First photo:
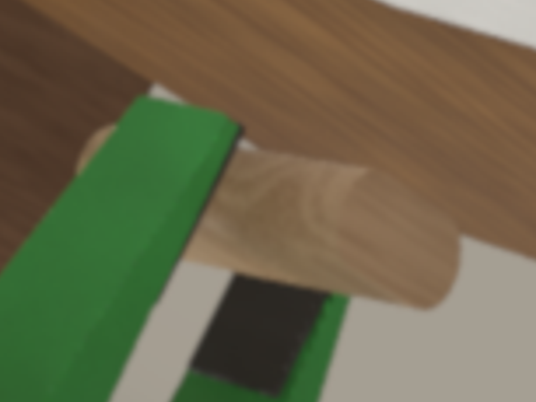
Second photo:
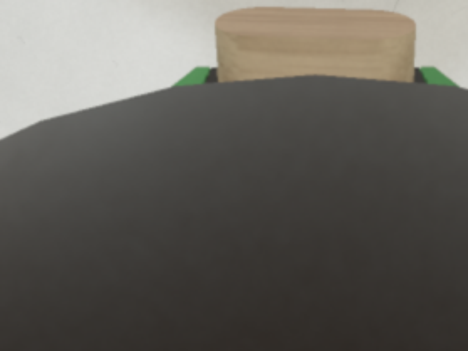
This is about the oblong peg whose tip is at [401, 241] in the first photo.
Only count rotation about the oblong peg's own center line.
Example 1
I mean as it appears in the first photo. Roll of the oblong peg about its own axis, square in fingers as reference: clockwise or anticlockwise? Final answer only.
anticlockwise
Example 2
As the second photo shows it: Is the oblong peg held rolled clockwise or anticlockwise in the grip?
clockwise
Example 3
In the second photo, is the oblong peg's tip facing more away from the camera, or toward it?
away
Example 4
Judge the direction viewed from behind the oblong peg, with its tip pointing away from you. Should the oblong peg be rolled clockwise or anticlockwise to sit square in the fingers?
anticlockwise
